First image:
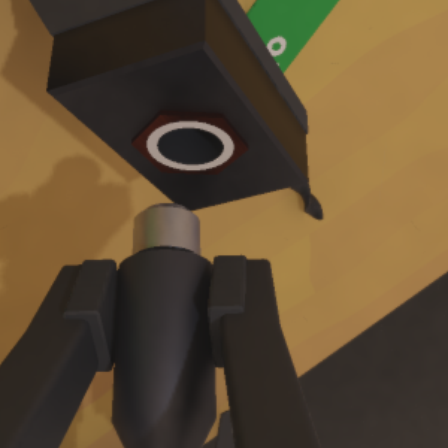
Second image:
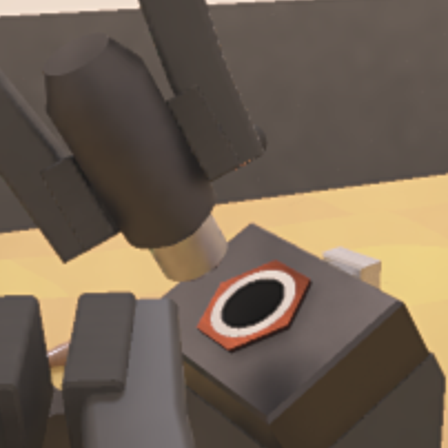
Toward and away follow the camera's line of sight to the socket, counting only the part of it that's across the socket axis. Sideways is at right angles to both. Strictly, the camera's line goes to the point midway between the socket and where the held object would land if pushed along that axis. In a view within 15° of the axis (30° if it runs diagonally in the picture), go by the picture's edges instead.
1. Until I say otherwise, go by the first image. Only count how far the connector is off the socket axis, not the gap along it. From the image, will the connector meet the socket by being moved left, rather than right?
No
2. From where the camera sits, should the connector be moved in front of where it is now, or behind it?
in front
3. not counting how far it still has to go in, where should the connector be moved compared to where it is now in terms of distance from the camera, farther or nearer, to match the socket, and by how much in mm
nearer, 3 mm
